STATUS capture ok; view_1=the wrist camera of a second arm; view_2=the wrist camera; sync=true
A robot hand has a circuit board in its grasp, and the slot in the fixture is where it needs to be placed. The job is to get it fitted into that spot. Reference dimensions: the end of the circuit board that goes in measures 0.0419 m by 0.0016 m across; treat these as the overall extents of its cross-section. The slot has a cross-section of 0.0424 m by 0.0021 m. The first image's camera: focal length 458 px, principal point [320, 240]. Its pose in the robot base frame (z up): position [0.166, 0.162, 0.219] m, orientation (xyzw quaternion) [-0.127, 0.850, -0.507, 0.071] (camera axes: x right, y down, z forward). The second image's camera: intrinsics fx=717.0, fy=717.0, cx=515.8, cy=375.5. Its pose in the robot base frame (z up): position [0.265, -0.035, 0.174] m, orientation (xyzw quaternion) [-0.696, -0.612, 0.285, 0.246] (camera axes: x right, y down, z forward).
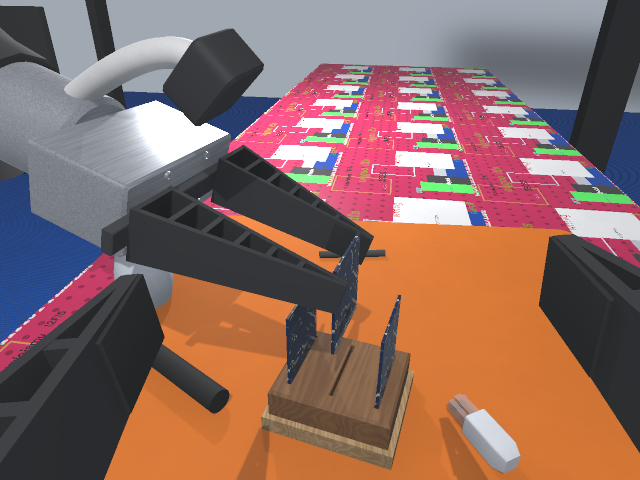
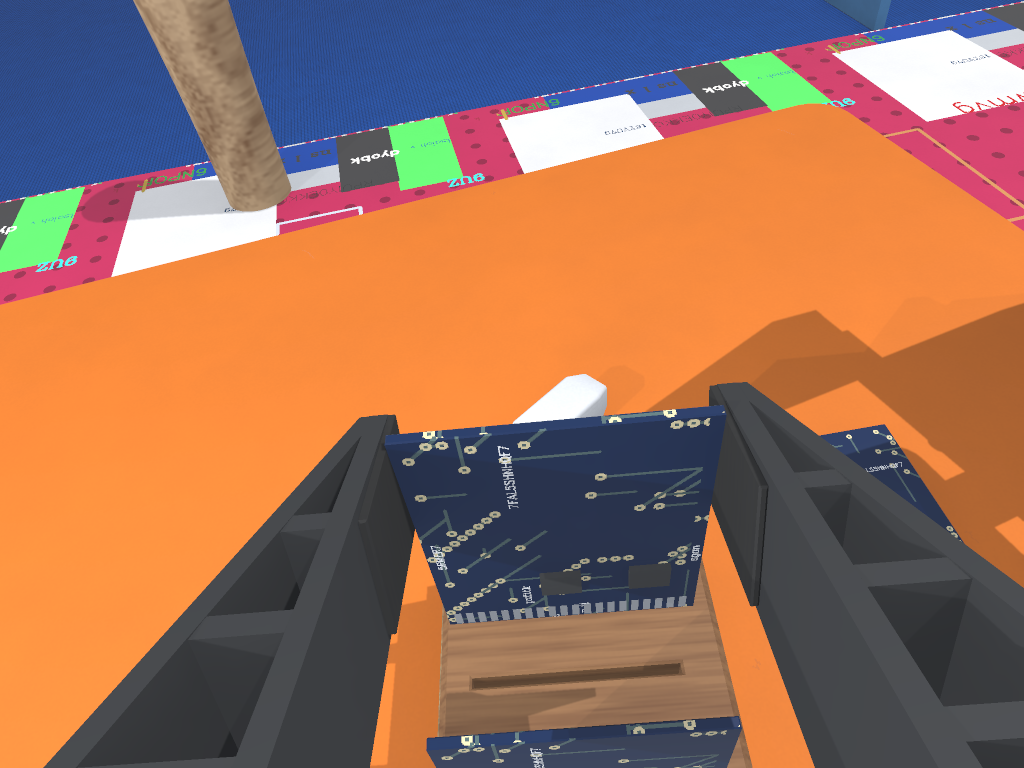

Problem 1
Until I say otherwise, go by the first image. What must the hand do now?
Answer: It's lined up and straight, so guide it straight in.
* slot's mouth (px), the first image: [343, 368]
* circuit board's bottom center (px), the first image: [344, 329]
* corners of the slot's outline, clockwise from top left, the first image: [351, 344], [354, 345], [333, 395], [329, 394]
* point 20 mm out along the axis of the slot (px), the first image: [344, 341]
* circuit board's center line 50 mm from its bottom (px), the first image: [347, 250]
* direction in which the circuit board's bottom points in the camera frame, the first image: [-0.01, 0.88, 0.48]
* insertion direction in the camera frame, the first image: [-0.01, 0.88, 0.48]
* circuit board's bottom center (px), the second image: [570, 611]
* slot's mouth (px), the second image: [576, 674]
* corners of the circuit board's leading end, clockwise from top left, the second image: [451, 616], [689, 597], [691, 606], [451, 625]
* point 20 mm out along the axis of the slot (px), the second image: [572, 631]
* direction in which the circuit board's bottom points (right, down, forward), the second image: [0.10, 0.69, 0.72]
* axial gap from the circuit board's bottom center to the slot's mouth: 28.5 mm
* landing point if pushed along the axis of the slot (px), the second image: [576, 675]
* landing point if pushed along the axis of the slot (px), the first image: [342, 368]
